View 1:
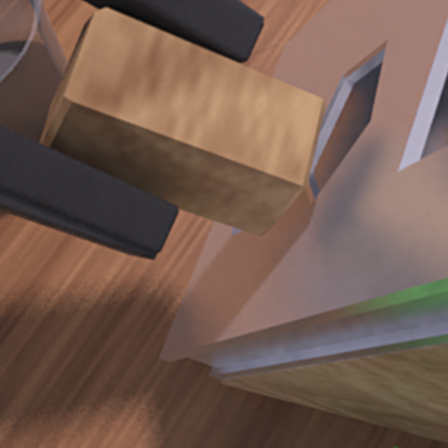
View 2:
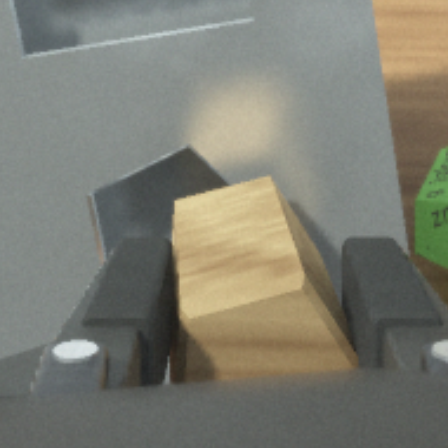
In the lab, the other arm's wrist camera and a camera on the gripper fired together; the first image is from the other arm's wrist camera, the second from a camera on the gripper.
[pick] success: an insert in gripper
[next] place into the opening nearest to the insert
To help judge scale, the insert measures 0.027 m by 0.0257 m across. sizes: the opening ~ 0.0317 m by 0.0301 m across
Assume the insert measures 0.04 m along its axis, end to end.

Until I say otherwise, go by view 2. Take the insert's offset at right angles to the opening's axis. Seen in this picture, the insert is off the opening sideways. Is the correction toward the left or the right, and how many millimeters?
Toward the left, 11.2 mm
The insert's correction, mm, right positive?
-11.2 mm
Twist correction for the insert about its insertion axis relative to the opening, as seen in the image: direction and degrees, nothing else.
counterclockwise 14°
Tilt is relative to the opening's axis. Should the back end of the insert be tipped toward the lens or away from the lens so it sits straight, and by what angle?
Away from the lens, 3°
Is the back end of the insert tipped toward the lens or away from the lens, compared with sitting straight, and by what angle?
Toward the lens, 3°
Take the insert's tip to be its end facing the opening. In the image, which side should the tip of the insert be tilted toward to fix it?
Right
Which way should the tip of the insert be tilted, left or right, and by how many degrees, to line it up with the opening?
Right, 5 degrees
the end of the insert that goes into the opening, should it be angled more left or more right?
right
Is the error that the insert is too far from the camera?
No
